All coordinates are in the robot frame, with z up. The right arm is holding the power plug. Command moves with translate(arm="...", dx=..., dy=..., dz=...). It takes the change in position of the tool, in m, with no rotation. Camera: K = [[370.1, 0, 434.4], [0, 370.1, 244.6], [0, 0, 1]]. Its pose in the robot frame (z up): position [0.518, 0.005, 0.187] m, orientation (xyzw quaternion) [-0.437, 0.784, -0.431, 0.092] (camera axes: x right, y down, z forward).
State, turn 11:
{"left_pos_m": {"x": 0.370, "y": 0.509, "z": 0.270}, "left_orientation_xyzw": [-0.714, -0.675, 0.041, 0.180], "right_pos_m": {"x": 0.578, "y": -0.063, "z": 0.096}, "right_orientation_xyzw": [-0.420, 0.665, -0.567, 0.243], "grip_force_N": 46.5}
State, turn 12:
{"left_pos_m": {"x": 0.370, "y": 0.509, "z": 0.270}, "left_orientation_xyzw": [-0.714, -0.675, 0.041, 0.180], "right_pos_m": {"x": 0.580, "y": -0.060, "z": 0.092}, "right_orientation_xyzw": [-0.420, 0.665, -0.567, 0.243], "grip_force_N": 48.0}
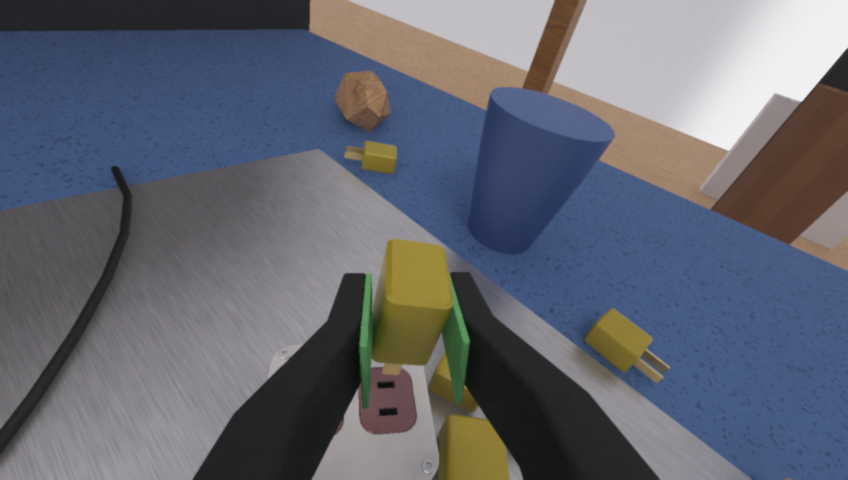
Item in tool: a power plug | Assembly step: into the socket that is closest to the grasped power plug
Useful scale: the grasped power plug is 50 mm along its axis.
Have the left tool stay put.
translate(arm="left", dx=0.000, dy=0.000, dz=0.000)
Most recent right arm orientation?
[-0.420, 0.665, -0.567, 0.243]
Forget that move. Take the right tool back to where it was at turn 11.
translate(arm="right", dx=-0.002, dy=-0.003, dz=0.004)
